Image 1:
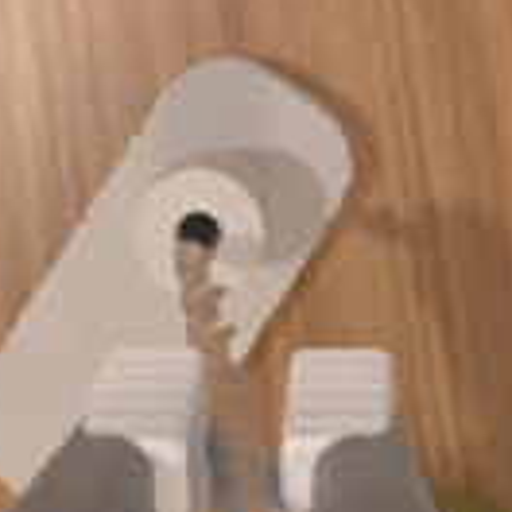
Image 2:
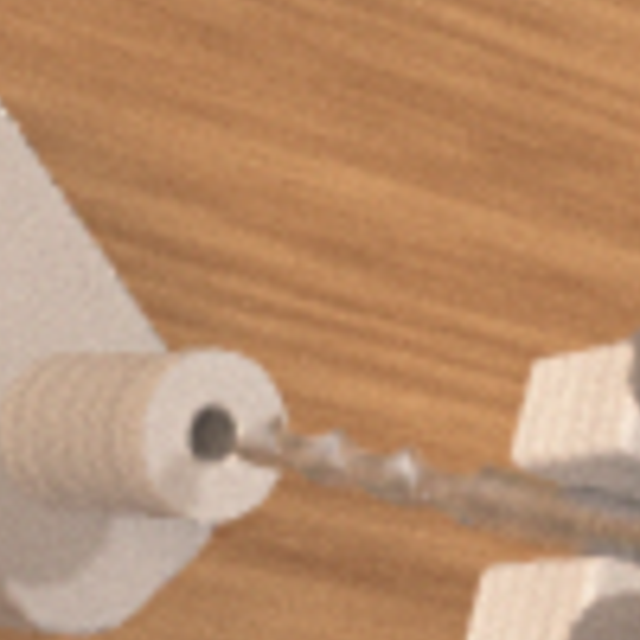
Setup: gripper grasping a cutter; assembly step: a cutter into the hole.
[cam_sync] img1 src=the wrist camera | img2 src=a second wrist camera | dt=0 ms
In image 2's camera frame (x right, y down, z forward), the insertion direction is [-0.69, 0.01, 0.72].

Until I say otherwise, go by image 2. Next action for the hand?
Swing the cutter's rear end 5.5° up in the image and 9.5° away from the camera, pivoting on its leading end. Shift the cutter 1 mm away from the camera. Then slide it straight in.
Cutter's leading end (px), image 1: (194, 253)
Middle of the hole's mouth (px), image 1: (197, 233)
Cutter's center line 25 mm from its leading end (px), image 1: (212, 335)
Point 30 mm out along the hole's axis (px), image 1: (171, 284)
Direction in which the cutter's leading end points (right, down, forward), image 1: [-0.17, -0.15, 0.97]
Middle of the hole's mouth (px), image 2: (216, 435)
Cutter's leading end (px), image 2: (255, 436)
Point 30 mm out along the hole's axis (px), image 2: (452, 444)
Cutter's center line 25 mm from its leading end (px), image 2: (407, 476)
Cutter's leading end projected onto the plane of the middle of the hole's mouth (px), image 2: (205, 434)
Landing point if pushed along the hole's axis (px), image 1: (200, 242)
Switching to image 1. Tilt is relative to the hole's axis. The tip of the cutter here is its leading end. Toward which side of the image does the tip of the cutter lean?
Left
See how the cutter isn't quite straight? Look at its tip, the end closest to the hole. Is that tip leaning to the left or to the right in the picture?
Left
